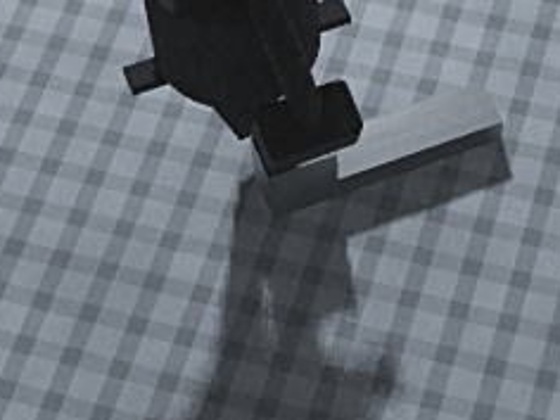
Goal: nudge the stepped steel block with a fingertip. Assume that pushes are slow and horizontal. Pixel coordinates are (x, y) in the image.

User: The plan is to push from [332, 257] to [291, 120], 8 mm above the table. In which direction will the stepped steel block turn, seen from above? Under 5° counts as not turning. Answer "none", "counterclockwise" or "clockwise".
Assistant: clockwise

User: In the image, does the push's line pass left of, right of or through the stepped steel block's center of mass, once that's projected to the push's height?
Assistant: Left of it

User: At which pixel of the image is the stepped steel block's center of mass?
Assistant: [353, 151]

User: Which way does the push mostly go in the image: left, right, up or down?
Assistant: up
